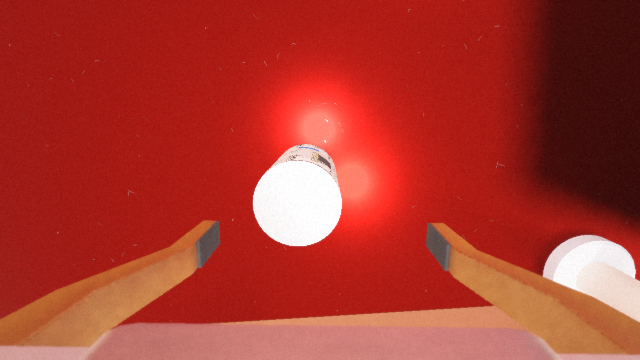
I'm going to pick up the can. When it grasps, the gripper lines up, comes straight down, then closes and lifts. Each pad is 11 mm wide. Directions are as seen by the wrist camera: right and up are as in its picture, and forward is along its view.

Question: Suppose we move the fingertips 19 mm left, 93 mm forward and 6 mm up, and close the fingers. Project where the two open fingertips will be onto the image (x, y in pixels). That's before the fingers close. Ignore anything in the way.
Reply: (232, 203) and (358, 204)

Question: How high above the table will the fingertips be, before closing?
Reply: 128 mm

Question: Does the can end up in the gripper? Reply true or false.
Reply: false

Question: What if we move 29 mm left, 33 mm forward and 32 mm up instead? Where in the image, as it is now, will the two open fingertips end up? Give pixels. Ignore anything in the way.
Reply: (185, 164) and (354, 166)

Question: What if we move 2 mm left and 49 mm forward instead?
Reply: (241, 219) and (396, 220)

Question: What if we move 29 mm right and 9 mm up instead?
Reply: (284, 211) and (491, 213)

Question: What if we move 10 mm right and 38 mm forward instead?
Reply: (257, 221) and (421, 223)

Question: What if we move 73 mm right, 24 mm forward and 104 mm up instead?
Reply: (373, 24) and (552, 25)

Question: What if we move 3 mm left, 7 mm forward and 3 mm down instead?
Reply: (218, 235) and (415, 237)

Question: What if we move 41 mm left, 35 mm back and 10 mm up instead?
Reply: (68, 218) and (339, 221)

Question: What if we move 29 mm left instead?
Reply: (154, 232) and (360, 234)
